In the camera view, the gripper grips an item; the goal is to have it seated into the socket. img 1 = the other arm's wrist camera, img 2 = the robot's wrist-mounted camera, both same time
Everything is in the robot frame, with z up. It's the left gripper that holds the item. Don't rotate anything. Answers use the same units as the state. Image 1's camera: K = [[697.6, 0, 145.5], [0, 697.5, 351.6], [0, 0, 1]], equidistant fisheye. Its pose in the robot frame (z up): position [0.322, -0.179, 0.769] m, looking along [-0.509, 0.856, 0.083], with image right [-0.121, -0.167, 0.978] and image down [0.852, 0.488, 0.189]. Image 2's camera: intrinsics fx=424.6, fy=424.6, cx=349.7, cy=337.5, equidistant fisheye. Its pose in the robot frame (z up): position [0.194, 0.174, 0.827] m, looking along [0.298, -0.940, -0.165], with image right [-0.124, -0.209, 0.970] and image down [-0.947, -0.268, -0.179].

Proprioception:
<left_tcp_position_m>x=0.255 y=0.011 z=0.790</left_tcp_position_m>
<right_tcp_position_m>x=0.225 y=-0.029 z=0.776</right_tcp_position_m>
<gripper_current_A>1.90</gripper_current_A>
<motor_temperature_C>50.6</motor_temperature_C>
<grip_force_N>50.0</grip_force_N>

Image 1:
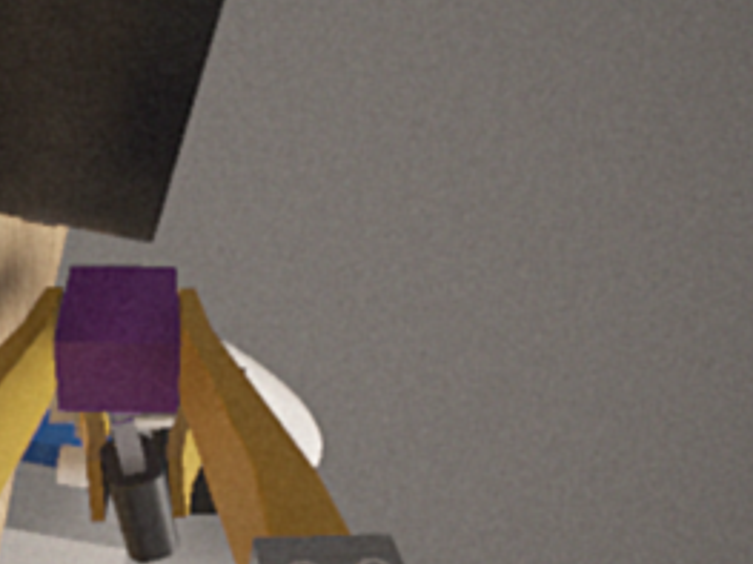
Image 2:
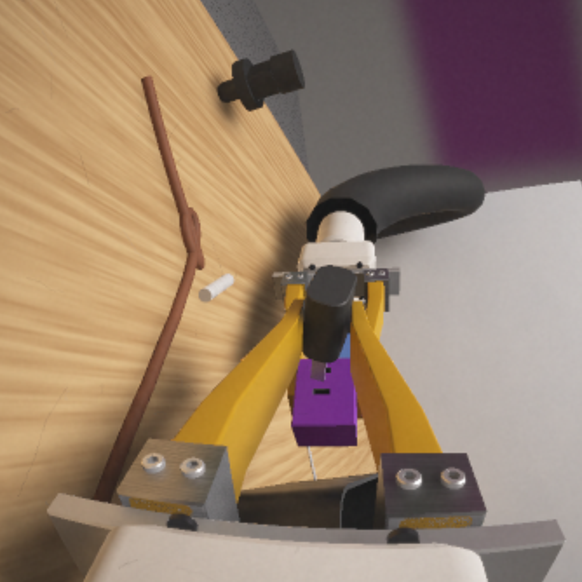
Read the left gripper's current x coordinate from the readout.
0.255
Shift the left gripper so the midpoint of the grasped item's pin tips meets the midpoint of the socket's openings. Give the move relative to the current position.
x=-0.004 y=-0.008 z=-0.002
